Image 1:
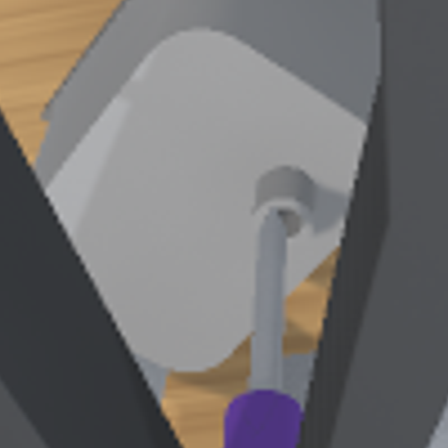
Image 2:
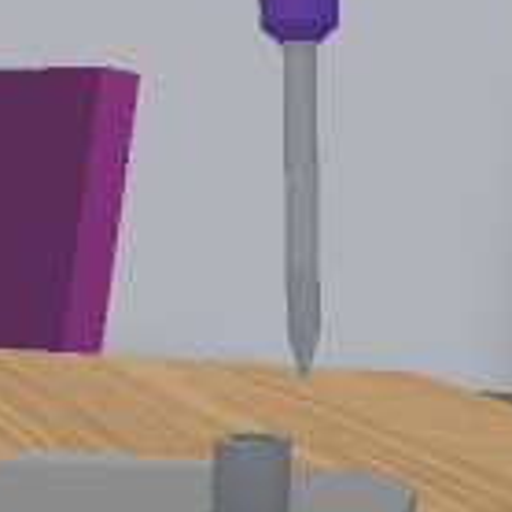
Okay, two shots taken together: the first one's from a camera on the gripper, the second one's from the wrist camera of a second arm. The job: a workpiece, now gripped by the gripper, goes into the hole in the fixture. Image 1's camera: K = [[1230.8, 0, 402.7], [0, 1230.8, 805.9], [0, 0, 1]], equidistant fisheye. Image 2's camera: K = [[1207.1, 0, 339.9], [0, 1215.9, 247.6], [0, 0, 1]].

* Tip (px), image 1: [273, 208]
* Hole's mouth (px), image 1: [283, 223]
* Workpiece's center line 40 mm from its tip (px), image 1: [264, 406]
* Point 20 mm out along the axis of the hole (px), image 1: [277, 303]
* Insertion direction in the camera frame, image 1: [-0.03, -0.88, 0.48]
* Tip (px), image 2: [304, 380]
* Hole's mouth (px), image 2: [252, 438]
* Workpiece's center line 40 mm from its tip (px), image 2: [299, 40]
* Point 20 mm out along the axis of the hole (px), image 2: [258, 265]
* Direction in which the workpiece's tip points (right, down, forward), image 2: [0.01, 1.00, 0.06]
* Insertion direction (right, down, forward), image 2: [-0.03, 1.00, 0.02]
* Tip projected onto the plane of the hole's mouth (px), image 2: [302, 433]
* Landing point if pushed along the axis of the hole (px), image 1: [275, 184]
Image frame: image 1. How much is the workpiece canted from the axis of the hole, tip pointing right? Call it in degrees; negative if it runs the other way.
-1.1
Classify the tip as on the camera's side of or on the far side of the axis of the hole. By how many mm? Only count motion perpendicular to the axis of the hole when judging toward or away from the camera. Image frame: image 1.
Camera's side, 7 mm
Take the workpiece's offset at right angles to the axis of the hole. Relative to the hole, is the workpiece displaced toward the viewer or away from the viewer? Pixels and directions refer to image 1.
Toward the viewer
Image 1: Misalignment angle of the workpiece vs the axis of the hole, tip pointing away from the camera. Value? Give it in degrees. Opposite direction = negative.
-3.3
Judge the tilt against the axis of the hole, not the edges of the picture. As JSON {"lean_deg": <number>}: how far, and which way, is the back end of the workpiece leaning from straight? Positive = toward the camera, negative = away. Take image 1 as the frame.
{"lean_deg": -3.3}
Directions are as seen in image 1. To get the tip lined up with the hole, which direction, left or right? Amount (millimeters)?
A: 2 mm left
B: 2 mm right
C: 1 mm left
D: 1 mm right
B
